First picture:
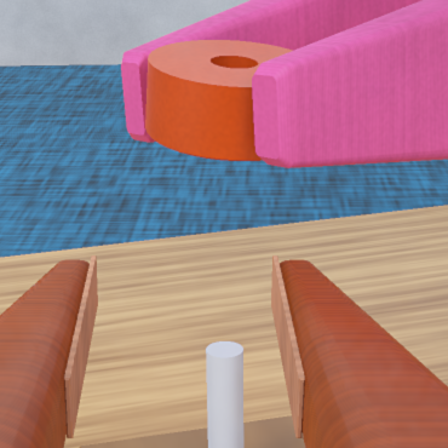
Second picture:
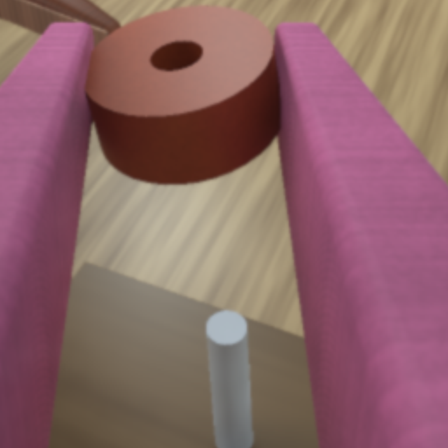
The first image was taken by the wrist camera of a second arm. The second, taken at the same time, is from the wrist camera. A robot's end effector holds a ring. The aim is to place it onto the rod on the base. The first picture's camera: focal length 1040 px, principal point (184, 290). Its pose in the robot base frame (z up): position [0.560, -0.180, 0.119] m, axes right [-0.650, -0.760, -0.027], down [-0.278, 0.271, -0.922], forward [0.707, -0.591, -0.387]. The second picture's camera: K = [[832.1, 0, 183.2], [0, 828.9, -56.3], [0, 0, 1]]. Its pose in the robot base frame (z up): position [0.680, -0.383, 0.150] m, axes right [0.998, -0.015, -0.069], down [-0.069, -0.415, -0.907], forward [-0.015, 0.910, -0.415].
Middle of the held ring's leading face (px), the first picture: (228, 132)
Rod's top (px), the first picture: (224, 349)
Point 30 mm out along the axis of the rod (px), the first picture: (222, 182)
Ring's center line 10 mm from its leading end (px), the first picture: (233, 69)
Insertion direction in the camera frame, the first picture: [0.03, 0.92, 0.39]
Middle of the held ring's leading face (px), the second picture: (191, 121)
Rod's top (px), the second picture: (226, 327)
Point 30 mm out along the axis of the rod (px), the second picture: (216, 177)
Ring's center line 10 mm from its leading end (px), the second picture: (178, 62)
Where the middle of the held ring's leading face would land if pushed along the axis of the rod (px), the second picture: (207, 322)
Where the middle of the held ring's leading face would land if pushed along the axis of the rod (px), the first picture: (231, 357)
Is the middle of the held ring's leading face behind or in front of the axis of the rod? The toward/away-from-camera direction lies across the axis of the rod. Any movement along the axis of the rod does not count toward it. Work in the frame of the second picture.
Behind
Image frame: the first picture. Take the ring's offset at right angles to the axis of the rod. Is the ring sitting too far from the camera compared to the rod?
No
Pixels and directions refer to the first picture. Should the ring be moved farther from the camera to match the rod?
Yes
